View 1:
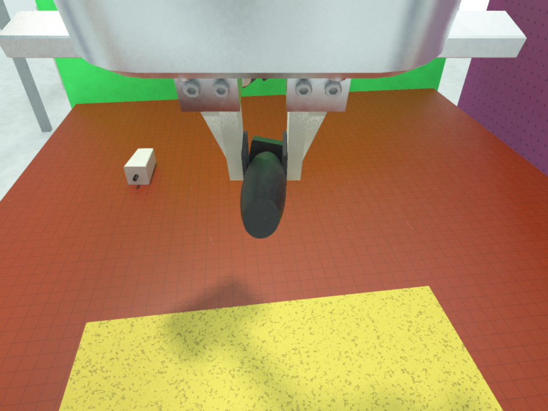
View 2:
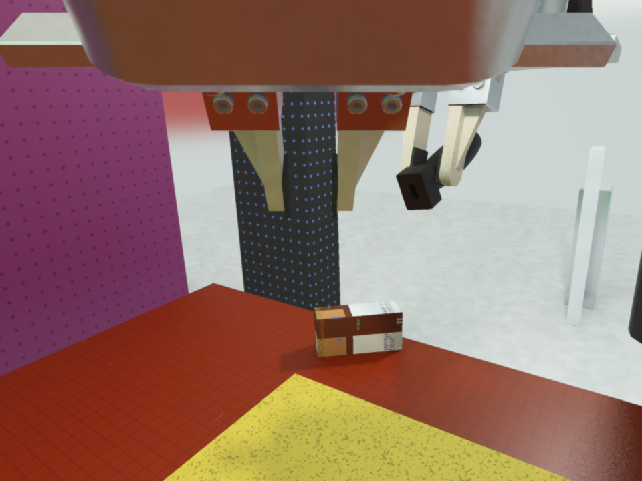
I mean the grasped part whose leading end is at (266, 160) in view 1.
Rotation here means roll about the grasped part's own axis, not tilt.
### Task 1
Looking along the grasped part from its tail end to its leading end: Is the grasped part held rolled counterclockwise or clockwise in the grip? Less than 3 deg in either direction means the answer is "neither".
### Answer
clockwise
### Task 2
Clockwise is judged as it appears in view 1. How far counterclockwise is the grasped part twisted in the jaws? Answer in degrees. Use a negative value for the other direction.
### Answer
-11
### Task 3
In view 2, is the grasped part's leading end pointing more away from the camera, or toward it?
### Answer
toward
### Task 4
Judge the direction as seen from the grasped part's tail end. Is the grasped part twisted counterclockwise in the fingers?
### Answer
no
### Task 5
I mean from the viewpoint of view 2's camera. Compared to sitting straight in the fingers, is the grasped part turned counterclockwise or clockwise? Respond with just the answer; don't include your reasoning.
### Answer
counterclockwise
